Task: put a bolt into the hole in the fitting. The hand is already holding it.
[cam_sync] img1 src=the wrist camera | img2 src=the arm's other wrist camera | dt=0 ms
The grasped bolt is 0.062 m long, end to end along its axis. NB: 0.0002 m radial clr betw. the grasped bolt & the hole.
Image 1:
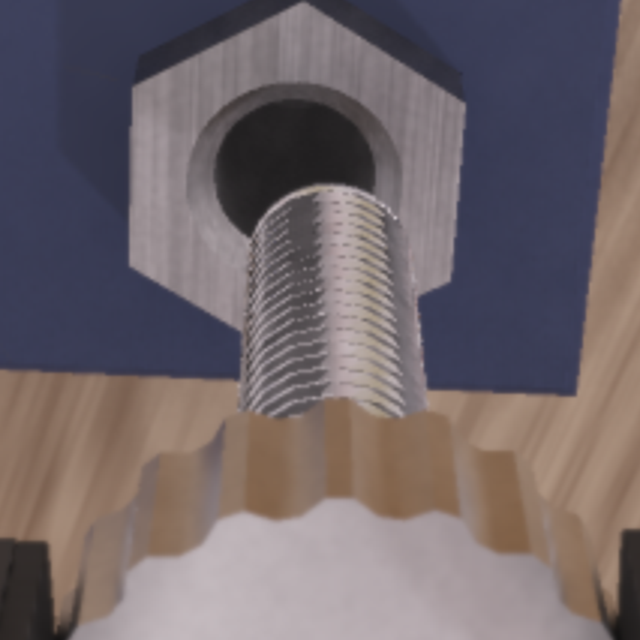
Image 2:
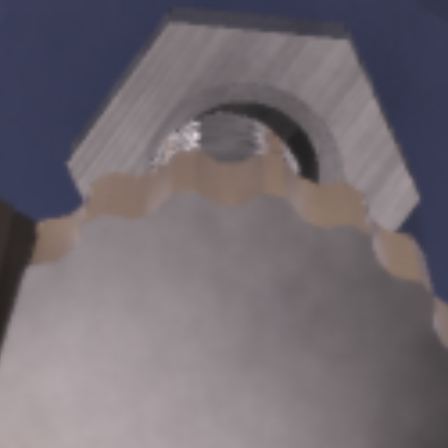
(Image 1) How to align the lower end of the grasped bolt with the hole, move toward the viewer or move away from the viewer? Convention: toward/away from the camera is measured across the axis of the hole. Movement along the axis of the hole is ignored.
toward
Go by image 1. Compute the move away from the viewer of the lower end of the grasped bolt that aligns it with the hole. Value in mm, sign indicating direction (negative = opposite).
-1
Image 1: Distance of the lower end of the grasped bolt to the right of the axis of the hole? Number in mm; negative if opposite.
3
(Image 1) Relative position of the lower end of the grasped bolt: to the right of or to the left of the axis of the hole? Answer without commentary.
right
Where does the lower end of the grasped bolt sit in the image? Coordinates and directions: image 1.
(329, 257)
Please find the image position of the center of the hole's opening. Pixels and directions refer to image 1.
(294, 186)
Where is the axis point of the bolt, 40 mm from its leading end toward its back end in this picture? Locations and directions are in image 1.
(335, 532)
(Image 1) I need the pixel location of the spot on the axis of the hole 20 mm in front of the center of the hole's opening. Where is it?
(292, 289)
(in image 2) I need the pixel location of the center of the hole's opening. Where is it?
(243, 181)
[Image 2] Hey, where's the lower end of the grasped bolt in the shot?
(223, 186)
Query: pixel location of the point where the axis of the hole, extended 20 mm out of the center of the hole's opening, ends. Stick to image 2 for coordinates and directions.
(243, 244)
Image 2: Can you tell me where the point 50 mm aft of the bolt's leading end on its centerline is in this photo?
(219, 378)
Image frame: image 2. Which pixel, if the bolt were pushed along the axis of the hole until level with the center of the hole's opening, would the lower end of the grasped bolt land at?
(224, 153)
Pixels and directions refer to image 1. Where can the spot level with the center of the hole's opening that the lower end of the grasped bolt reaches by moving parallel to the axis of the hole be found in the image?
(328, 200)
